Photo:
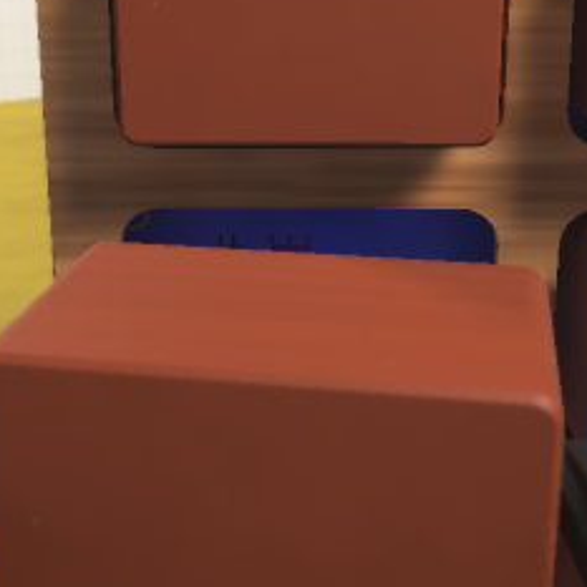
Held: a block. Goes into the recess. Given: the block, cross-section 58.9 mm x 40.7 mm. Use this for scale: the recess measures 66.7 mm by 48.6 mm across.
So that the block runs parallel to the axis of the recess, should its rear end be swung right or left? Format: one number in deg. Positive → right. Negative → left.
9.4

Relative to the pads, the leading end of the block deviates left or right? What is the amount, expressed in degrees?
9.5° right

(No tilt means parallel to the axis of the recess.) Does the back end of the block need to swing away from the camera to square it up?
No

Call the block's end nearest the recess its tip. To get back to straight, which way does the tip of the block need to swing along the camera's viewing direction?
Away from the camera

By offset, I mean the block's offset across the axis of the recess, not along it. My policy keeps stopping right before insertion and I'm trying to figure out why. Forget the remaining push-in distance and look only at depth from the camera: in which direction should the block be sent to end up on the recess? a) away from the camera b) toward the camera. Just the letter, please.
a

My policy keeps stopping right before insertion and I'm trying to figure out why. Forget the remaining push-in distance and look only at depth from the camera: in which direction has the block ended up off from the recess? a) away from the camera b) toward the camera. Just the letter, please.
b

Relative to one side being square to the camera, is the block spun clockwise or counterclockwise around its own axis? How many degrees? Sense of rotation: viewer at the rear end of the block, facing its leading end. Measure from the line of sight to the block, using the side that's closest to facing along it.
17.2° counterclockwise

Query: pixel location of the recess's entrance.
(309, 337)

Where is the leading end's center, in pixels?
(309, 396)

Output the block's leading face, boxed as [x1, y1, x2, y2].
[91, 244, 541, 545]

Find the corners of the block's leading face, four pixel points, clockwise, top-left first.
(91, 244), (541, 270), (523, 545), (109, 505)

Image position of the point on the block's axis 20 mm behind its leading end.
(279, 485)

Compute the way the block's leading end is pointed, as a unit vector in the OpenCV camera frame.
[0.15, -0.28, 0.95]

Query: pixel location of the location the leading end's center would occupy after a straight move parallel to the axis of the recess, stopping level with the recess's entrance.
(311, 270)

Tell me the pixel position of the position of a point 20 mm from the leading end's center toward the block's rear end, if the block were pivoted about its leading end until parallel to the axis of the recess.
(308, 479)
